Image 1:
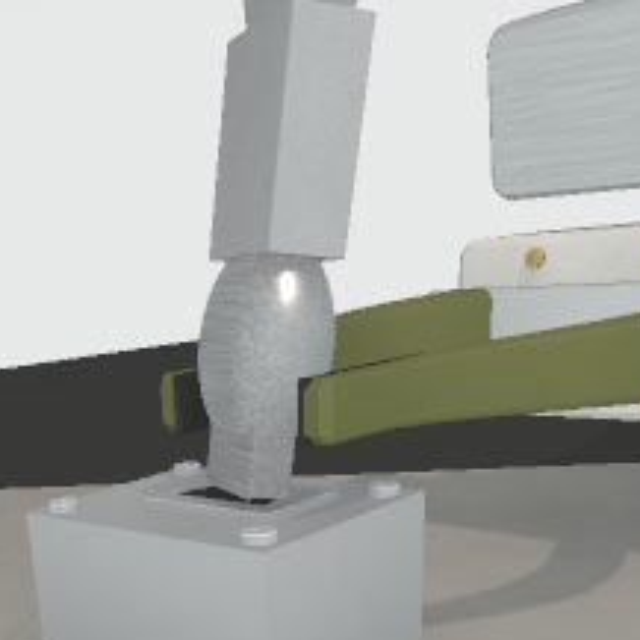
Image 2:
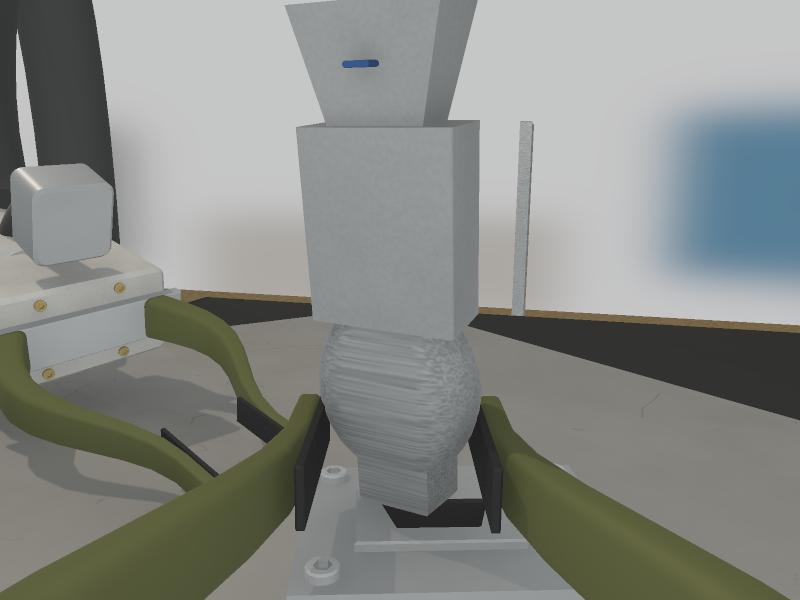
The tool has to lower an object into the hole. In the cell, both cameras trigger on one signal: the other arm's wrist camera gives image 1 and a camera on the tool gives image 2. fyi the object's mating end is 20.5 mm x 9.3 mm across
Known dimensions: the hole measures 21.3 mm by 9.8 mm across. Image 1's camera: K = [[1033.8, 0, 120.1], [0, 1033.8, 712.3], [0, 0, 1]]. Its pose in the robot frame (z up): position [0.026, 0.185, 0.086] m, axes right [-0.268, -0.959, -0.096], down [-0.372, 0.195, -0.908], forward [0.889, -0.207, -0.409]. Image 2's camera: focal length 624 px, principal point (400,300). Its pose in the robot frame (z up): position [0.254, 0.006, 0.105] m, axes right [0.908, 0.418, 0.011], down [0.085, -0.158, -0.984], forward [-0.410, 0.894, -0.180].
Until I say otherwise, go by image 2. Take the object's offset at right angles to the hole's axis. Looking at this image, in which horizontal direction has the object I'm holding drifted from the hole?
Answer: To the left.
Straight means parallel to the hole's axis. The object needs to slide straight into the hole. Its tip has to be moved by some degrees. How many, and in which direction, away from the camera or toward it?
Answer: 10 degrees, toward the camera.
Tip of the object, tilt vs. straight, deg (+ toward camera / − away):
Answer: -10°
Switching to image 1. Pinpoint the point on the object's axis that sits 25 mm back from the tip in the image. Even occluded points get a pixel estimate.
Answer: (263,349)
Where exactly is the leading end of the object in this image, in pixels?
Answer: (248,491)
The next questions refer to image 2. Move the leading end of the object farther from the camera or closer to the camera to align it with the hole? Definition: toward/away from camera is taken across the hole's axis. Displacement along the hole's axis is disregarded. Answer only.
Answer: Closer
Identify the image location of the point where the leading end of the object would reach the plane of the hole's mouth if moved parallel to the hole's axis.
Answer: (402,502)
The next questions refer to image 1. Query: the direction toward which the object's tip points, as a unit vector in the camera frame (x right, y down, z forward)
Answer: [-0.06, 0.94, 0.34]
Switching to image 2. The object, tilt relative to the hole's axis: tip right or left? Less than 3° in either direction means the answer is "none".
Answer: none
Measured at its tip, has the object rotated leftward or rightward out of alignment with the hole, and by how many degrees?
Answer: Rightward, 2°
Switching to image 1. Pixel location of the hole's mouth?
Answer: (237,493)
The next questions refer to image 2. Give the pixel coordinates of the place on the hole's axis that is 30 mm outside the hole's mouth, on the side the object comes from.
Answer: (439,368)
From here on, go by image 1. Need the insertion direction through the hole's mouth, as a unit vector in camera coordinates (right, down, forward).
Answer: [0.10, 0.91, 0.41]
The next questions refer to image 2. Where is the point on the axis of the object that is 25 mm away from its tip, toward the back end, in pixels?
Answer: (398,386)
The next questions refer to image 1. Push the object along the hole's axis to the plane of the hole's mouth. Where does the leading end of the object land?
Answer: (248,501)
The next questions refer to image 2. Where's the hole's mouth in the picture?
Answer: (436,512)
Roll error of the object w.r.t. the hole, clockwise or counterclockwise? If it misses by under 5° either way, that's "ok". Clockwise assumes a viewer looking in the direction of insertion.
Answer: Clockwise
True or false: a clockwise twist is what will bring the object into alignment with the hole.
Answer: False
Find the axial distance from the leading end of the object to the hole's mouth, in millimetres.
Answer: 1.8
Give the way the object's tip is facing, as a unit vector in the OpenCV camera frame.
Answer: [0.04, 0.94, 0.34]
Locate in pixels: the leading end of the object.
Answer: (402,494)
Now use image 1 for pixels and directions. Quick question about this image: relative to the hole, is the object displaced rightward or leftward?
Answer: It's displaced rightward.
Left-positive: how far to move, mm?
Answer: 2.1 mm
